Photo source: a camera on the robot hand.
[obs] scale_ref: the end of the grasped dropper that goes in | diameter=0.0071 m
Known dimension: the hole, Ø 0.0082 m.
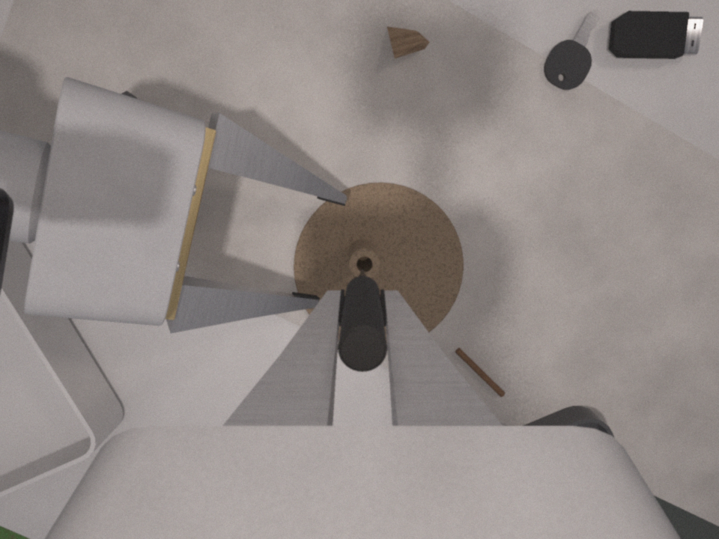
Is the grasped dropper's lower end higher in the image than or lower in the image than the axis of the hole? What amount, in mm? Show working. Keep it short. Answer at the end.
Tip at [362, 271], hole at [364, 264]
Gap along the axis ≈ 29.9 mm
Pushed straight in, it lands at [360, 259]
Its miss has a component of 4.8 px up in the image
Scale that way ≈ 1.94 px/mm
Offset = 4.8 / 1.94 = 2.5 mm
Answer: Higher, 2.5 mm
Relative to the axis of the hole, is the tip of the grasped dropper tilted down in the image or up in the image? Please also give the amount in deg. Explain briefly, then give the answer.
Tip at [362, 271]
50 mm back along its center line: [362, 302]
If it were straight, that would be at [367, 299]
The difference has a component of 2.7 px down in the image
At about 2.87 px/mm, that's 2.7 / 2.87 = 0.9 mm
Its rear end leans asin(0.9 / 50) = 1° that way, so its tip points up in the image
Answer: Up, 1°
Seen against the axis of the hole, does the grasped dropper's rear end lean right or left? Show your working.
Tip at [362, 271]
50 mm back along its center line: [362, 302]
If it were straight, that would be at [367, 299]
The difference has a component of 4.4 px left
At about 2.96 px/mm, that's 4.4 / 2.96 = 1.5 mm
Its rear end leans asin(1.5 / 50) = 2° that way, so its tip points right
Answer: Left
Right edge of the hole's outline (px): [372, 264]
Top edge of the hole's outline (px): [364, 256]
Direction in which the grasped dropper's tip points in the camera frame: [0.00, -0.21, 0.98]
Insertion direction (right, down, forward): [-0.03, -0.19, 0.98]
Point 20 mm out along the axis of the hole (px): [366, 272]
